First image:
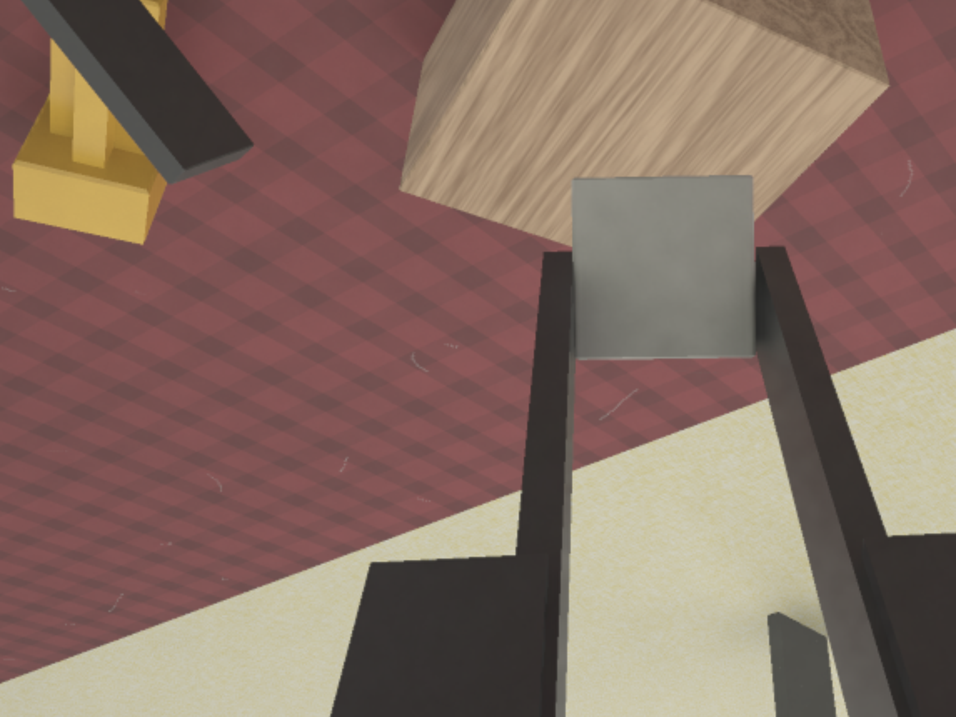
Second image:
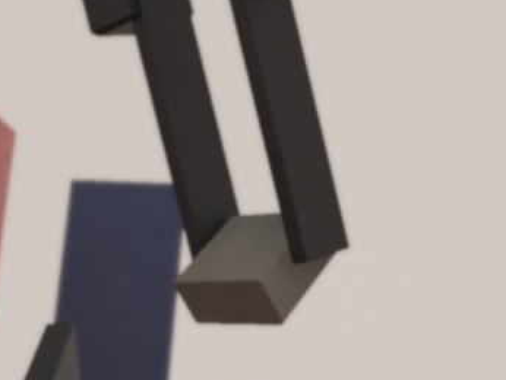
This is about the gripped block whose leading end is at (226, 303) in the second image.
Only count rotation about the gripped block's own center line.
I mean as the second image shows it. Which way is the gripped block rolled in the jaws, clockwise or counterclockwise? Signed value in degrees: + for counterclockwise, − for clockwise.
-7.1

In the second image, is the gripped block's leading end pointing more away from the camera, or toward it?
Toward

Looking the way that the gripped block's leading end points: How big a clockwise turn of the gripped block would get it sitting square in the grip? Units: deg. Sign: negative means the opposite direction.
7.1

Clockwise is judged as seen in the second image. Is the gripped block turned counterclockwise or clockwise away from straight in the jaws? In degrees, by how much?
Clockwise, 7.1°

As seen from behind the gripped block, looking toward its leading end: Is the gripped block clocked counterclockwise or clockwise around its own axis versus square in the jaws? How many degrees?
Counterclockwise, 7.1°
